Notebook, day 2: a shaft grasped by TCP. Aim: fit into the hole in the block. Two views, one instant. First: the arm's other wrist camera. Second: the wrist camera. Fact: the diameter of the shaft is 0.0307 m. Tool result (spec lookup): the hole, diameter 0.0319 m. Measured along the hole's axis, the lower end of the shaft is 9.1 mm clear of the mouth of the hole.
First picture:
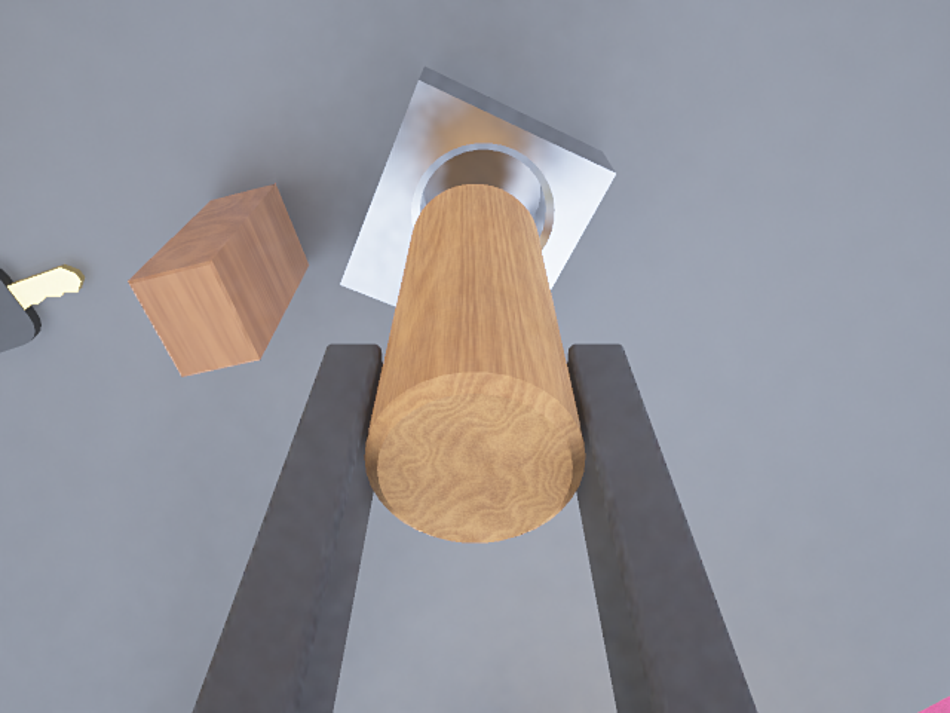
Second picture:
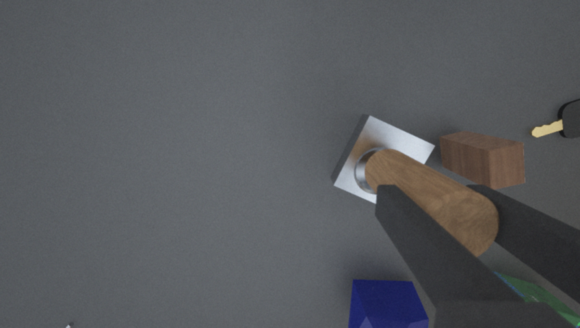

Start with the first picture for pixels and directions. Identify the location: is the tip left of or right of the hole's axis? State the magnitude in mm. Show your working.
Tip at (474, 243), hole at (483, 216)
Gap along the axis ≈ 9.1 mm
Pushed straight in, it lands at (474, 230)
Its miss has a component of 8.3 px left
Scale that way ≈ 3.97 px/mm
Offset = 8.3 / 3.97 = 2.1 mm
Final answer: Left, 2.1 mm
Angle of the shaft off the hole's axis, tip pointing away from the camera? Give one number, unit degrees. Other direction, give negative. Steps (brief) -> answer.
Tip at (474, 243)
50 mm back along its center line: (474, 349)
If it were straight, that would be at (474, 349)
The difference has a component of 0.0 px farther from the camera
At about 4.81 px/mm, that's 0.0 / 4.81 = 0.0 mm
Its tail end leans asin(0.0 / 50) = 0° that way
Final answer: 0
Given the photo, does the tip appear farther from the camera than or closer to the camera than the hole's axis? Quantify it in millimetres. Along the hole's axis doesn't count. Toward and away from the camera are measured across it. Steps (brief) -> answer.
The first picture: tip at (474, 243), hole at (483, 216)
The second picture: tip at (386, 170), hole at (378, 171)
Let g be the gap along the axis, d the offset away from the first picture's camera, and s the offset to the right in the first picture
s ≈ -2.1 mm
In the first picture it looks 6.5 mm out along the axis: 0.34 g + 0.94 d + 0.02 s = 6.5
In the second picture it looks 2.7 mm out along the axis: 0.4 g - 0.62 d - 0.67 s = 2.7
Solving: g = 9.0 mm, d = 3.7 mm
Final answer: Farther, 3.7 mm
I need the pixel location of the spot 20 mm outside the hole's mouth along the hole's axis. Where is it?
(483, 246)
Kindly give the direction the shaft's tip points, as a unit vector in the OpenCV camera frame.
[0.00, -0.52, 0.85]
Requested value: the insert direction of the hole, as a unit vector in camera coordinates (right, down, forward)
[0.00, -0.52, 0.85]
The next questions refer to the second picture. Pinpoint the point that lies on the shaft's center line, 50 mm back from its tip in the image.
(419, 197)
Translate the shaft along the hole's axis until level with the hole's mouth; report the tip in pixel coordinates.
(381, 166)
